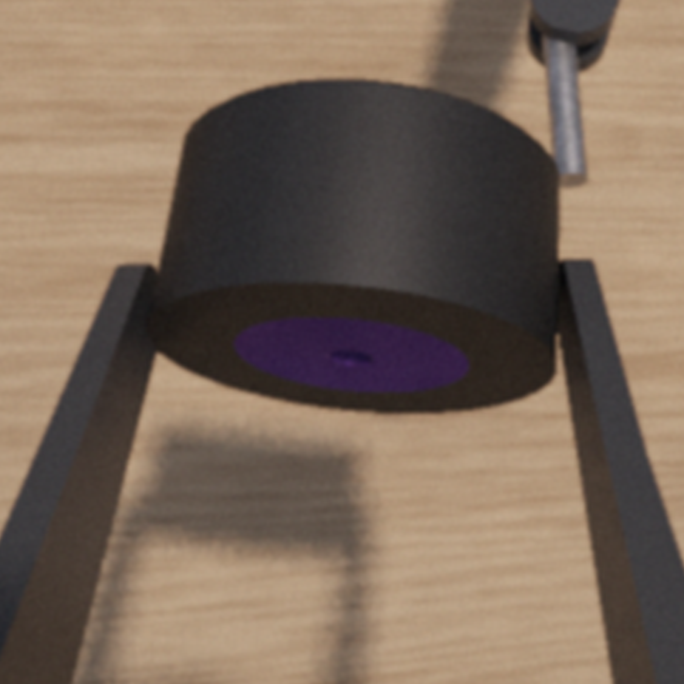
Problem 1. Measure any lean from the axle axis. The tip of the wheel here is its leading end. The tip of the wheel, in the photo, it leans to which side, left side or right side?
right
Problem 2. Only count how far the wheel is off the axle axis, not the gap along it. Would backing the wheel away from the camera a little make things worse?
No
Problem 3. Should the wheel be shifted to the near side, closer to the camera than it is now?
No
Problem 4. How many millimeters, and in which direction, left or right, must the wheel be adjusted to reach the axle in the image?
23.0 mm, right
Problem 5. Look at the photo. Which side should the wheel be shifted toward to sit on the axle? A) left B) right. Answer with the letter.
B
